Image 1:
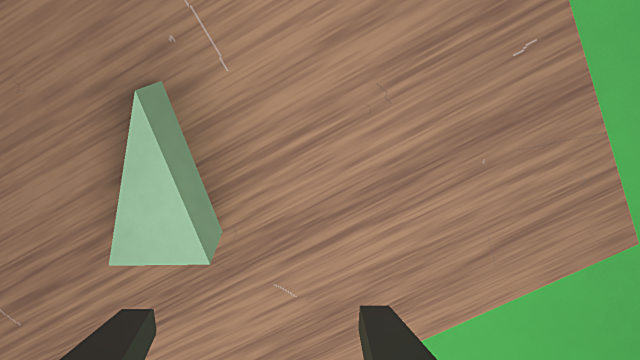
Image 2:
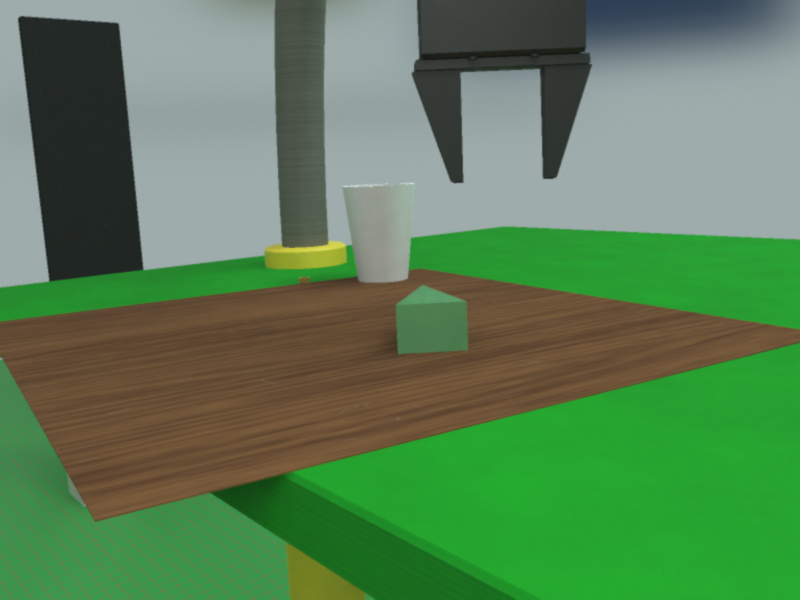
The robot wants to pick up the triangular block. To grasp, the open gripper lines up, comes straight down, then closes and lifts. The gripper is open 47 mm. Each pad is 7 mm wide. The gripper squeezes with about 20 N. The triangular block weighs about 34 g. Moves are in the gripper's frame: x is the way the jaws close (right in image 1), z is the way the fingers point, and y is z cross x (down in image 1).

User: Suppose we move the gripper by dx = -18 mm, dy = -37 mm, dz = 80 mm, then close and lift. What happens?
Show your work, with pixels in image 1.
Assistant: Open fingertips: (164, 100) and (288, 101)
Their height above the table: 12 mm
Way in: a finger hits the triangular block at (139, 98).
Answer: A finger hits the triangular block on the way in.
